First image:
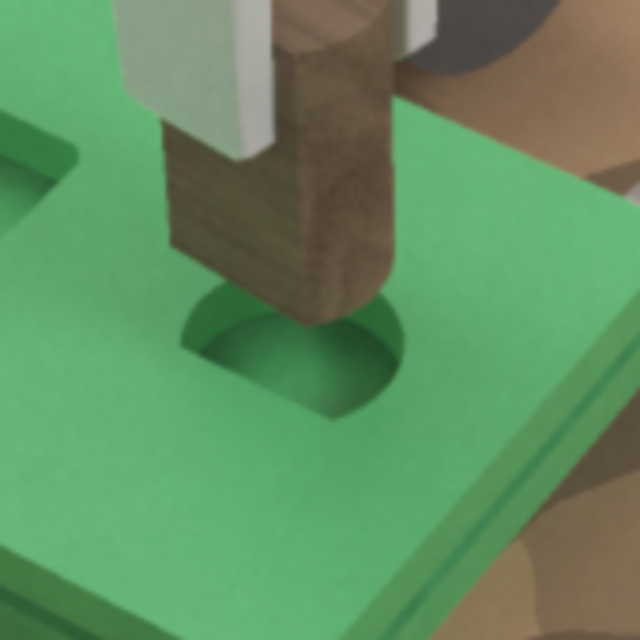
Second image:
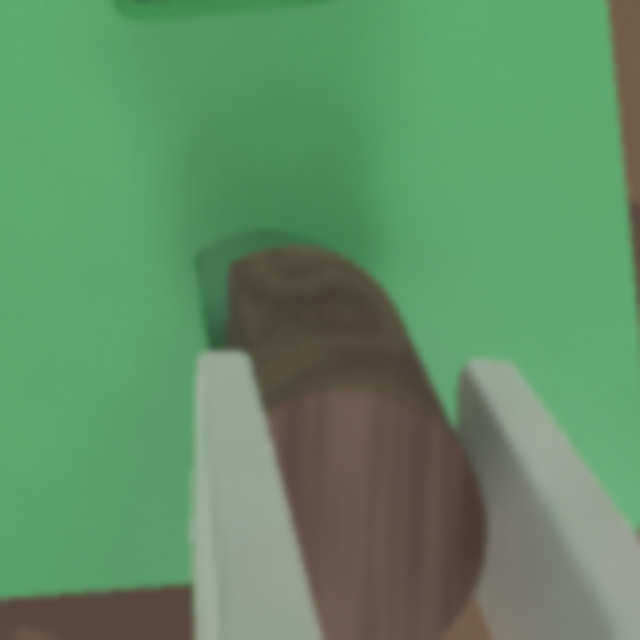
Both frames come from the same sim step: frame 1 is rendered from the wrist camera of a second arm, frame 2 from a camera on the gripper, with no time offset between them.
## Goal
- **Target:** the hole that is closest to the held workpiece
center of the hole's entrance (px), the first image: (292, 343)
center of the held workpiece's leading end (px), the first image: (281, 255)
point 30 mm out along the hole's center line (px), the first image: (281, 124)
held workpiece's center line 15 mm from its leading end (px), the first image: (276, 135)
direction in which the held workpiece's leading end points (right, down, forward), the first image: [0.00, 0.61, 0.79]
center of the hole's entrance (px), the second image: (270, 338)
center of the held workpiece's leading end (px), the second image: (291, 361)
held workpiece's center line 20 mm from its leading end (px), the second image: (321, 459)
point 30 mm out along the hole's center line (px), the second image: (285, 499)
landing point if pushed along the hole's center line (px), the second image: (286, 316)
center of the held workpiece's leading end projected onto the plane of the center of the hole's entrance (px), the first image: (284, 324)
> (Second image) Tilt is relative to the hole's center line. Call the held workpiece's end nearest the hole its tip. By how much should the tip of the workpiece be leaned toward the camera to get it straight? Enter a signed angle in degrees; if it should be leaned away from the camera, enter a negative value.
3.2°
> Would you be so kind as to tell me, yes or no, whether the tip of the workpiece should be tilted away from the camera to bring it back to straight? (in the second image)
No
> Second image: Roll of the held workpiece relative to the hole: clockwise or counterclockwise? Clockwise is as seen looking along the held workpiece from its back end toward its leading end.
clockwise
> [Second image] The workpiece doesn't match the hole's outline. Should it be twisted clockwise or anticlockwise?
anticlockwise
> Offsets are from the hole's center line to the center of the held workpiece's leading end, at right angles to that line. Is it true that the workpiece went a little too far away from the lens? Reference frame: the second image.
No
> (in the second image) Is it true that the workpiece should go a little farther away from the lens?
Yes
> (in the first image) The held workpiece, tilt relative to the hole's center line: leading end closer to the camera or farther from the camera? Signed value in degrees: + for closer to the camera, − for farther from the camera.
5.6
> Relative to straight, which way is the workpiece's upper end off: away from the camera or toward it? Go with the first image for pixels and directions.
Its upper end is off away from the camera.
